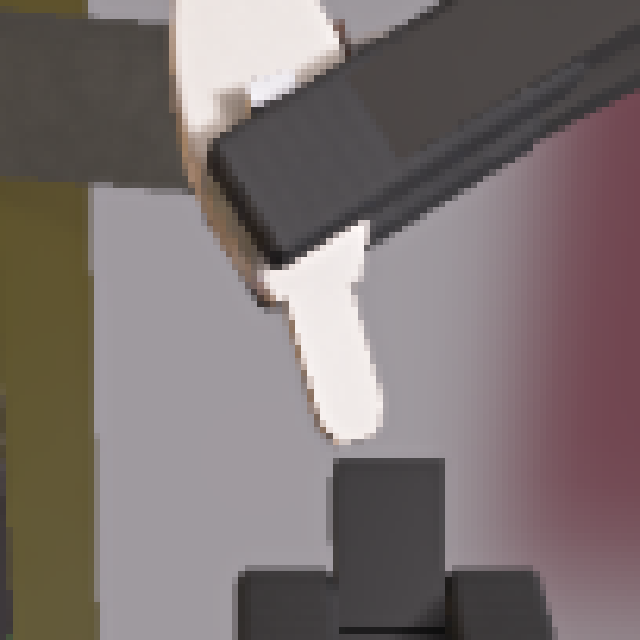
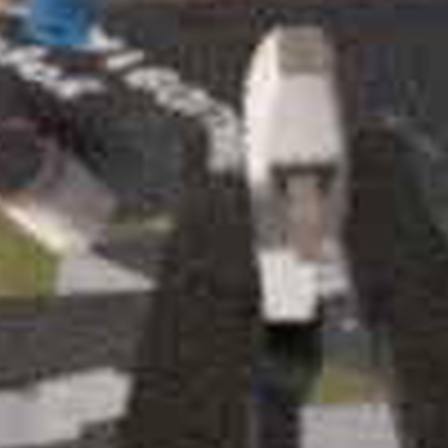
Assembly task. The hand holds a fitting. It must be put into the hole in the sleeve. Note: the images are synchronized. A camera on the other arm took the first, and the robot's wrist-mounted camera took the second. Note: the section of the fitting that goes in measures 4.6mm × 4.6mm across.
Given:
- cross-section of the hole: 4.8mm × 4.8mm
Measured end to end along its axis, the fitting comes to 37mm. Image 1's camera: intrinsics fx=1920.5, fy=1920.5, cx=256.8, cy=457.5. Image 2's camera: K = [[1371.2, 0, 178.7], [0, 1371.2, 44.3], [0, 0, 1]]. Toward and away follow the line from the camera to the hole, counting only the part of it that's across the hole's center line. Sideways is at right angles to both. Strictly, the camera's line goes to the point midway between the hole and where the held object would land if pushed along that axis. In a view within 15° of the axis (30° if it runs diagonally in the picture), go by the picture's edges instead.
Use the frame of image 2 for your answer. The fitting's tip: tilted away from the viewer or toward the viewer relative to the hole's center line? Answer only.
Toward
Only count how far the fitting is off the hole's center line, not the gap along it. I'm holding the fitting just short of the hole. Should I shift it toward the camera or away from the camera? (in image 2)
I should shift it toward the camera.
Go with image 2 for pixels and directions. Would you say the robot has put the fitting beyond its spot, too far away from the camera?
Yes
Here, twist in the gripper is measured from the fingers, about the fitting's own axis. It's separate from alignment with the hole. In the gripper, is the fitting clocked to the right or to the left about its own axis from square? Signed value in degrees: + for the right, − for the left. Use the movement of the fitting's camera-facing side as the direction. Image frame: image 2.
0
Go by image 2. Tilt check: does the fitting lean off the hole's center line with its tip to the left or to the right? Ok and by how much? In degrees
11° right
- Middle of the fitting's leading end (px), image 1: (355, 441)
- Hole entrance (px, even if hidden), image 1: (385, 468)
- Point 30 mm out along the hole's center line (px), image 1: (380, 72)
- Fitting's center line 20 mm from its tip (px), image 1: (282, 176)
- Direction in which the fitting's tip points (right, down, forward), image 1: [0.26, 0.96, -0.09]
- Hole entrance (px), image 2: (286, 333)
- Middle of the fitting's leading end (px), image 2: (287, 308)
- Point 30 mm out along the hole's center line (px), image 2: (334, 215)
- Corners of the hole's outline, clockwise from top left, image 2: (263, 311), (308, 313), (309, 357), (264, 354)
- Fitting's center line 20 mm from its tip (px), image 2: (293, 182)
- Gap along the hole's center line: 0.002 m
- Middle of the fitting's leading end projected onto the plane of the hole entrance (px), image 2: (284, 314)
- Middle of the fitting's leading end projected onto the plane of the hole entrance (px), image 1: (356, 467)
